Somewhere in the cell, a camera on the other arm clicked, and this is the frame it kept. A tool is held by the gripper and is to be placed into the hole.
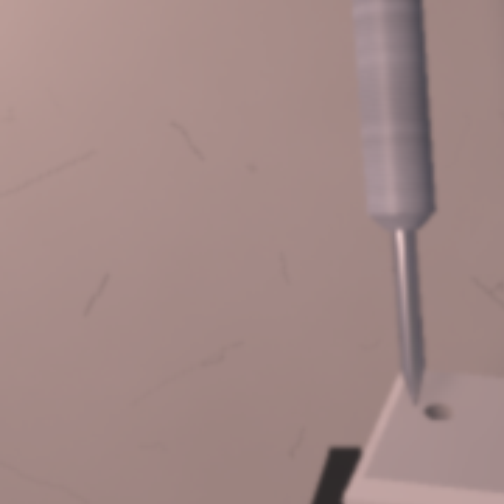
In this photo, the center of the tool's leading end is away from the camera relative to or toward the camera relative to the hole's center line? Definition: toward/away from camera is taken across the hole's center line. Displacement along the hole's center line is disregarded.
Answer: away
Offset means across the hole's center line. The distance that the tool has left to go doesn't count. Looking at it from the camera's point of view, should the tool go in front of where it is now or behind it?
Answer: front
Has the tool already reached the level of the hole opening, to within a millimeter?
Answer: yes
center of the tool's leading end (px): [415, 405]
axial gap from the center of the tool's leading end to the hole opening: 0 mm
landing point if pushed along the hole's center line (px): [415, 407]
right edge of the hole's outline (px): [456, 412]
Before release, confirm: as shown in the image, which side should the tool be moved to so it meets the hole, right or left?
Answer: Right
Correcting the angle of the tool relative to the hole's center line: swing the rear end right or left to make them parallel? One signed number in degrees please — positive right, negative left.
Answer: 4
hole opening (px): [440, 411]
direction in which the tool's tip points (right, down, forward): [0.06, 0.99, 0.13]
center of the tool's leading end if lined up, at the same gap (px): [440, 410]
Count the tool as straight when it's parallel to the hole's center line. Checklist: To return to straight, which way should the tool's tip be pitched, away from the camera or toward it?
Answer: The tip should be pitched 21° away from the camera.
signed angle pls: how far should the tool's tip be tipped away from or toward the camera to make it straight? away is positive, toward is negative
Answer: +21°
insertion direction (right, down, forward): [-0.04, 0.88, 0.47]
